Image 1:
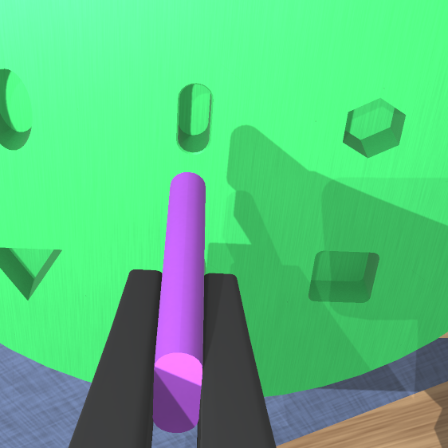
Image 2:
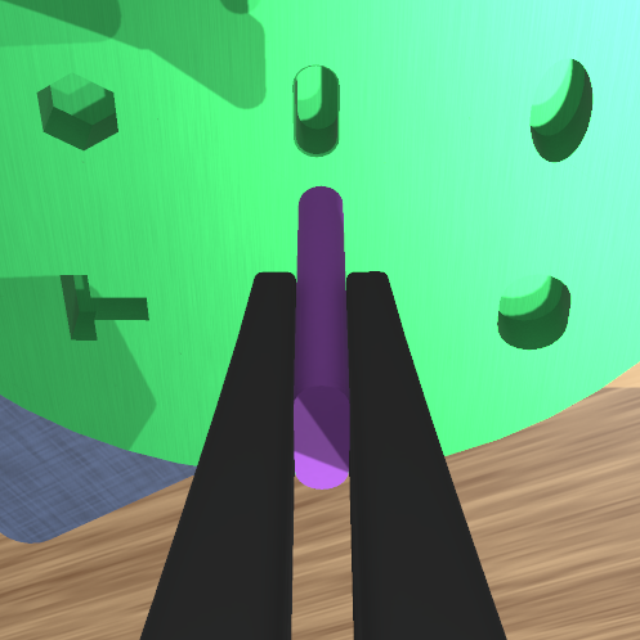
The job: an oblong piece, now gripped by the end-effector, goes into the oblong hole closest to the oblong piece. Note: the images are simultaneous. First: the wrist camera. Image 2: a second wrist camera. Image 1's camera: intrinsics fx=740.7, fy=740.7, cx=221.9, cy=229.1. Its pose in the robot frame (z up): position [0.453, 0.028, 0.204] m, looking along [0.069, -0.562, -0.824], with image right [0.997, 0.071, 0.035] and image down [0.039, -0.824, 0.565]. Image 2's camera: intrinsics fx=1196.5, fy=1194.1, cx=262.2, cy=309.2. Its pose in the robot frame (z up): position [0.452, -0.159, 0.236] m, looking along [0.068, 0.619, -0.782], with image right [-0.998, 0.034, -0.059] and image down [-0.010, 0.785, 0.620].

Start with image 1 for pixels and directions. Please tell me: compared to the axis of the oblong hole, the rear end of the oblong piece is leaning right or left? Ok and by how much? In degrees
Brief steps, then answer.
Tip at (186, 209)
30 mm back along its center line: (181, 313)
If it were straight, that would be at (185, 308)
The difference has a component of 4.6 px left
At about 6.09 px/mm, that's 4.6 / 6.09 = 0.8 mm
Its rear end leans asin(0.8 / 30) = 2° that way, so its tip points right
Answer: 2 degrees left
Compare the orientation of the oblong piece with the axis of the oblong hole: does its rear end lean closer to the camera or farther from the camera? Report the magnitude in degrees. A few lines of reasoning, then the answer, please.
If it were straight, the oblong piece would be seen about 33° from end-on
It's seen about 35° from end-on
Its rear end leans 35 - 33 = 2° farther from the camera, so its tip points closer to the camera
Answer: 2 degrees farther
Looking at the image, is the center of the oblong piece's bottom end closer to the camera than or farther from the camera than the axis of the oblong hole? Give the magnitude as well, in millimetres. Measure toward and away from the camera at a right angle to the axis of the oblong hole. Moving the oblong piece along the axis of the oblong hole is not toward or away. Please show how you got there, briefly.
Image 1: tip at (186, 209), oblong hole at (194, 120)
Image 2: tip at (320, 234), oblong hole at (316, 112)
Let g be the gap along the axis, d the offset away from image 1's camera, and s the offset to the right in image 1
s ≈ -1.7 mm
In image 1 it looks 17.5 mm out along the axis: 0.44 g + 0.9 d + 0.01 s = 17.5
In image 2 it looks 18.8 mm out along the axis: 0.48 g - 0.87 d + 0.08 s = 18.8
Solving: g = 39.6 mm, d = 0.1 mm
Answer: 0.1 mm farther
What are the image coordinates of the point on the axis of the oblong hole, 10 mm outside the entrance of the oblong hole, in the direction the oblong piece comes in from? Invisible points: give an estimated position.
(194, 139)
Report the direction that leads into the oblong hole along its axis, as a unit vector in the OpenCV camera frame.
[-0.03, -0.57, 0.82]
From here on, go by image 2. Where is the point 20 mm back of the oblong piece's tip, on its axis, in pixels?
(321, 309)
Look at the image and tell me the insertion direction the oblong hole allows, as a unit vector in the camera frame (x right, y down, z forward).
[0.06, -0.62, 0.78]
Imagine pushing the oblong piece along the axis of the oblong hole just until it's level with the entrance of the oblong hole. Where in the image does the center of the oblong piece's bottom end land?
(325, 110)
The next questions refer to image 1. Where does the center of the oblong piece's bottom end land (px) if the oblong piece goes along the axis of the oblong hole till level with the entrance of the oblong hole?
(187, 120)
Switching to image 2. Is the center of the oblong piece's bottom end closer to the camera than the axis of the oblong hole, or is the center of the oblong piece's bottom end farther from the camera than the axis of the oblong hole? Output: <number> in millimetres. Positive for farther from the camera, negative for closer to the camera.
-0.4
